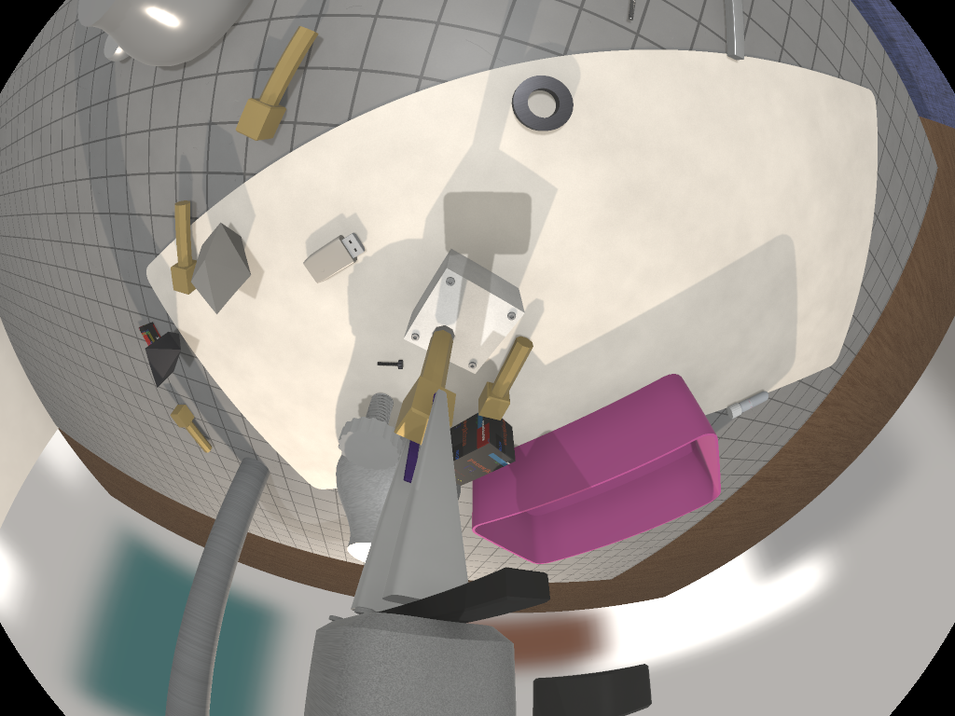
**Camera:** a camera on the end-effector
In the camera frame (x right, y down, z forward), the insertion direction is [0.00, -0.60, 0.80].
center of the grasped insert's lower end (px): (442, 339)
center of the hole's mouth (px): (443, 335)
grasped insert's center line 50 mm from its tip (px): (428, 397)
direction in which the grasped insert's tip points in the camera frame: [0.04, -0.58, 0.82]
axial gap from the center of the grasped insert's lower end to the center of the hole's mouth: 6 mm
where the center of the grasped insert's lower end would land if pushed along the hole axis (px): (442, 334)
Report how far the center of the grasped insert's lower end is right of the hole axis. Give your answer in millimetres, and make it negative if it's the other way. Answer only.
-1
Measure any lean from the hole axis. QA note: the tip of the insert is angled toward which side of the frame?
Right
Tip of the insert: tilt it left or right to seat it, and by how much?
Left by 2°
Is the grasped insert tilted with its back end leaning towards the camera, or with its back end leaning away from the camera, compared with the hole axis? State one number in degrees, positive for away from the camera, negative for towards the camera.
-1
